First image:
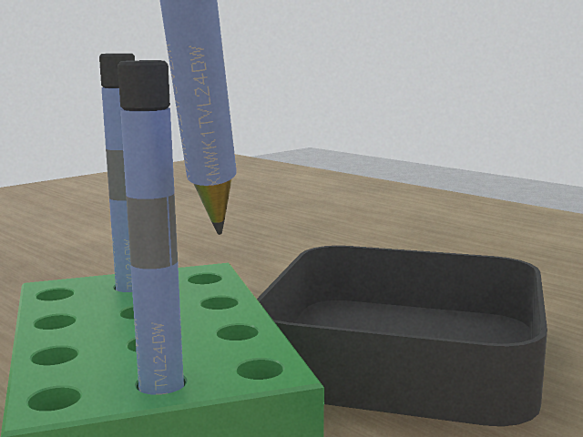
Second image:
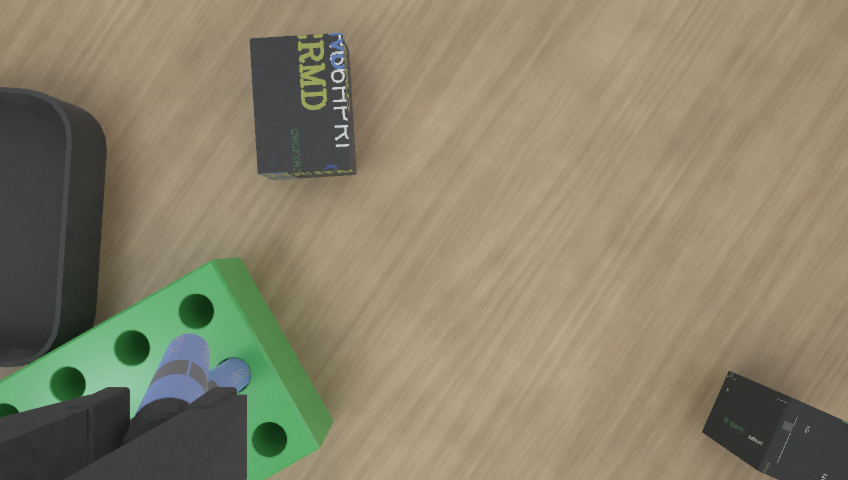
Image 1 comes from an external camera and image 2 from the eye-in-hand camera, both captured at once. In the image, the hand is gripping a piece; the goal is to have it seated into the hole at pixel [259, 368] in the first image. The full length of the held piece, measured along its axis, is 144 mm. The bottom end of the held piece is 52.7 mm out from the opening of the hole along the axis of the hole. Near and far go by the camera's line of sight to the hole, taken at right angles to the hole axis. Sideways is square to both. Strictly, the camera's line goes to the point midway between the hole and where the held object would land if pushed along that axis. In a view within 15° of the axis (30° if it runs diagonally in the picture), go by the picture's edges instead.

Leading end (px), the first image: x=219, y=233
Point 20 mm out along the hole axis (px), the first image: x=258, y=314
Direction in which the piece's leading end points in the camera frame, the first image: [0.06, 0.86, 0.51]
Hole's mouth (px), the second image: x=196, y=311
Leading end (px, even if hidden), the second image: x=190, y=346
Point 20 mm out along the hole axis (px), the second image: x=180, y=316
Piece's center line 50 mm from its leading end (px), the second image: x=184, y=367
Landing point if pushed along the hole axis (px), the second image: x=228, y=328
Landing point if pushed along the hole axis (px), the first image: x=224, y=385

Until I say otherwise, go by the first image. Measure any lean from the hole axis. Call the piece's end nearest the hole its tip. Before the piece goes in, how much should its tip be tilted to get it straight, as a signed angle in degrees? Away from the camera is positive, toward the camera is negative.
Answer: -16°

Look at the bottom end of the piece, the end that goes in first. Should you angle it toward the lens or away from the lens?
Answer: toward

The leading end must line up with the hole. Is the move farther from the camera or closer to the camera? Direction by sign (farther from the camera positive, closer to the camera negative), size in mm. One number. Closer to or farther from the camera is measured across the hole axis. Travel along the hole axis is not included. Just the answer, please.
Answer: 12

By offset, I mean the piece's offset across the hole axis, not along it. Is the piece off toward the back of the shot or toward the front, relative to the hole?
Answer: Toward the front

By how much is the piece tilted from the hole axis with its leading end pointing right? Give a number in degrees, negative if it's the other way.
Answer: 4

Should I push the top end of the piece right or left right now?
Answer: Right

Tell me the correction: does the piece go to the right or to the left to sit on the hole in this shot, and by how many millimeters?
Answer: To the right, 12 millimeters

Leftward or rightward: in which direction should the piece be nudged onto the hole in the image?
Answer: Rightward

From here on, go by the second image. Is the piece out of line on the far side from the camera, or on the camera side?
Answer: On the camera side, 11 mm.

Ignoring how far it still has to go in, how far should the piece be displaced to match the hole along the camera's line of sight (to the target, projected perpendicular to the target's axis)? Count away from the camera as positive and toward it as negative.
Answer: +11 mm
